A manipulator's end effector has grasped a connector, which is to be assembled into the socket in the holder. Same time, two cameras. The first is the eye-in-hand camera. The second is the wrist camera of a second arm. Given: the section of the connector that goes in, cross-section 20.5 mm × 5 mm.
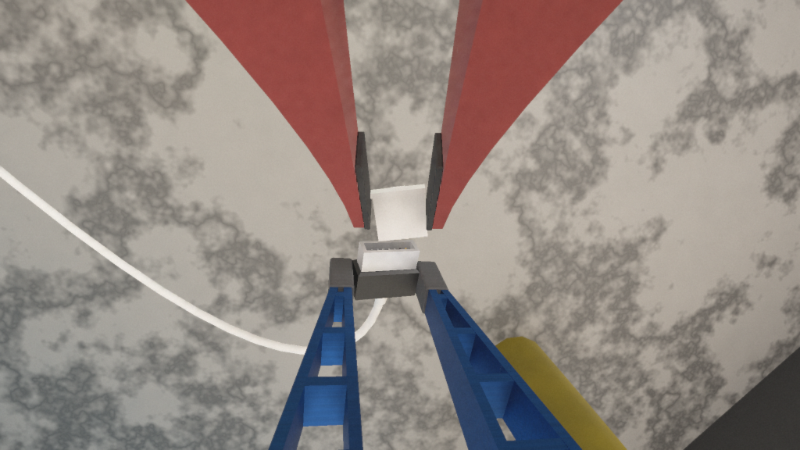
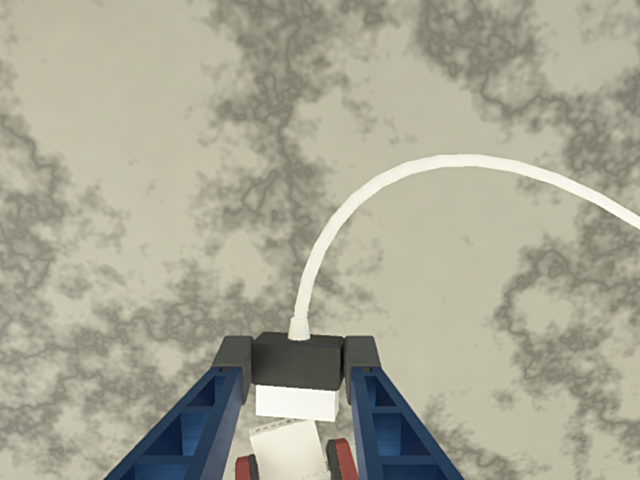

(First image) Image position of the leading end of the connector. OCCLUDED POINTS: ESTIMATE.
(403, 236)

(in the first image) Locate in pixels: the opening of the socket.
(389, 246)

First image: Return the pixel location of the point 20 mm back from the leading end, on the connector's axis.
(397, 191)

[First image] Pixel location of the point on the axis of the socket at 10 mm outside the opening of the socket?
(393, 225)

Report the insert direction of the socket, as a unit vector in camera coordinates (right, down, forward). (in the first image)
[-0.16, 0.87, 0.46]

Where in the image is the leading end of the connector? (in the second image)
(281, 423)

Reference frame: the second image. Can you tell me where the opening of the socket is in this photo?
(297, 412)

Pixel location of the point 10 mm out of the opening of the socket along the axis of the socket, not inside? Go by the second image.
(297, 443)

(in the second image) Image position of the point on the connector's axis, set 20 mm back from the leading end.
(296, 477)

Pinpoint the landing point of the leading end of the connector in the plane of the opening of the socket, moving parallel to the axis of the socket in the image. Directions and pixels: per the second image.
(281, 410)

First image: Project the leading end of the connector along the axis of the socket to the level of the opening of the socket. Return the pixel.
(401, 245)

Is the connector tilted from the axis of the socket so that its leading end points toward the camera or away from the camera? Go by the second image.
Toward

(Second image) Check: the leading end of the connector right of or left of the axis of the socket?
Left

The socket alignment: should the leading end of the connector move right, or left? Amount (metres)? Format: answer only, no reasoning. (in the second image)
Right, 0.0052 m

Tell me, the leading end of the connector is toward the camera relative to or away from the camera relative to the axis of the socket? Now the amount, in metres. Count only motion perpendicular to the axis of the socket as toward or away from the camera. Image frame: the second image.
Away, 0.0015 m

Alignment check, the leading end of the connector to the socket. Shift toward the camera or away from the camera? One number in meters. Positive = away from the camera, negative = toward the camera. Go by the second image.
-0.0015

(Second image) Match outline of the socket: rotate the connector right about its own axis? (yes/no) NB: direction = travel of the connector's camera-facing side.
No

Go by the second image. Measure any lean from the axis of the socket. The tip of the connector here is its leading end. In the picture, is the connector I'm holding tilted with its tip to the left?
Yes

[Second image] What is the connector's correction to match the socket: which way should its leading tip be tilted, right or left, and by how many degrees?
Right, 15 degrees

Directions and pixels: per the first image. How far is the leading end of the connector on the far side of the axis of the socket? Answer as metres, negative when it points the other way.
0.0024

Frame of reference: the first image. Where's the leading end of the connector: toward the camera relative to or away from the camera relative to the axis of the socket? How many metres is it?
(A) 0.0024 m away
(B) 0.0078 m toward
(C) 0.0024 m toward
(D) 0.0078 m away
A
